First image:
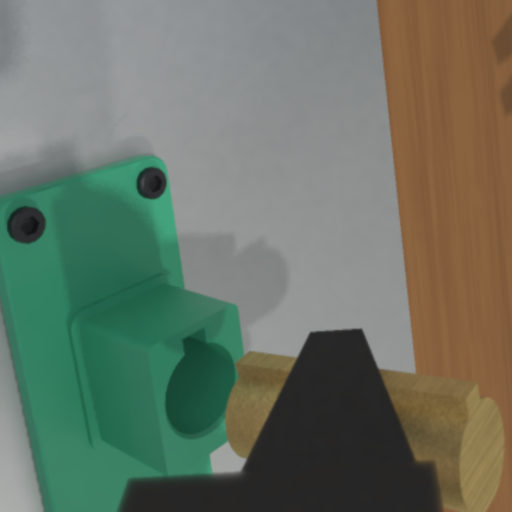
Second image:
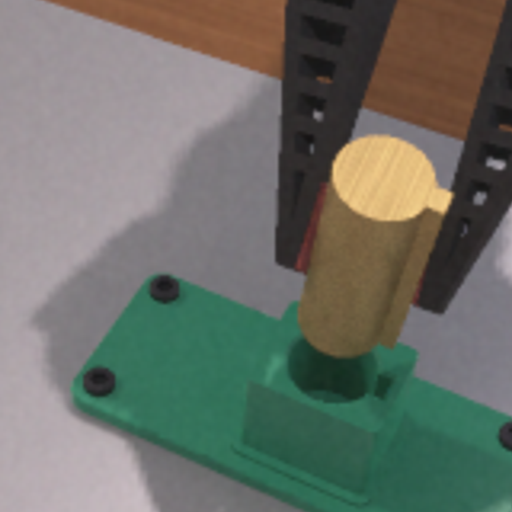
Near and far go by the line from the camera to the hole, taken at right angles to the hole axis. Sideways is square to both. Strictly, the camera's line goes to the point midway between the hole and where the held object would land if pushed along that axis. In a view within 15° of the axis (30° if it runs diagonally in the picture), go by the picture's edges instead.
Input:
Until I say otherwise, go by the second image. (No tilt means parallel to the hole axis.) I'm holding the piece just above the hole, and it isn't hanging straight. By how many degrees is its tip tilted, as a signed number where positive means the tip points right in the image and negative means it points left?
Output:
-3°

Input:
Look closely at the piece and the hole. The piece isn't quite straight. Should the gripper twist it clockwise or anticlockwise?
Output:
clockwise

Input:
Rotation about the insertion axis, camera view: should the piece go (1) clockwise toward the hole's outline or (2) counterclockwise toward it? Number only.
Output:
1

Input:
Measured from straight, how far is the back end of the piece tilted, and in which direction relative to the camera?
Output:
8°, toward the camera

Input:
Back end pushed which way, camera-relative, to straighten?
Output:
Away from the camera.
